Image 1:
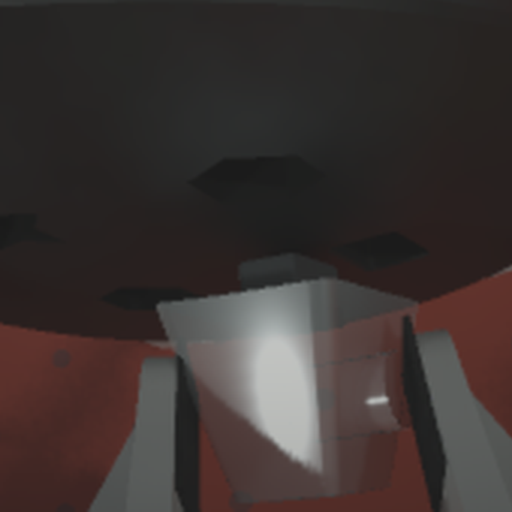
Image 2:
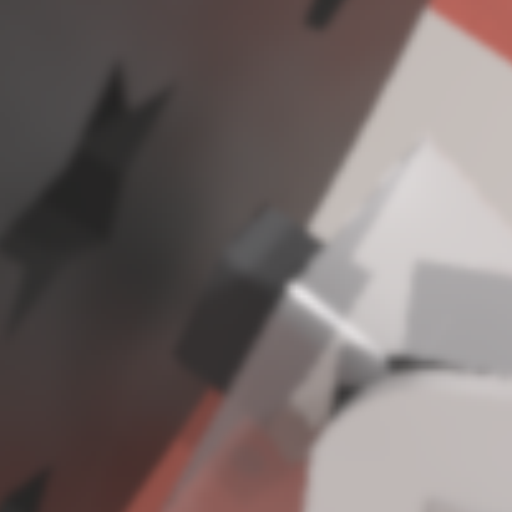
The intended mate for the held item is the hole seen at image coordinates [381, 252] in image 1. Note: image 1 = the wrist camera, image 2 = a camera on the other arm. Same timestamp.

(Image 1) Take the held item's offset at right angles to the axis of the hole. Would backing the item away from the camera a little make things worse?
No
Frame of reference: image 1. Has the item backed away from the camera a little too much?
No
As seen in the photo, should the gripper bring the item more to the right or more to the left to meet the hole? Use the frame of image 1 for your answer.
It should bring it more to the right.
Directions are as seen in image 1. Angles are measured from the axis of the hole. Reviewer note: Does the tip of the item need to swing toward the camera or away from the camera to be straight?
The tip needs to swing 5° away from the camera.
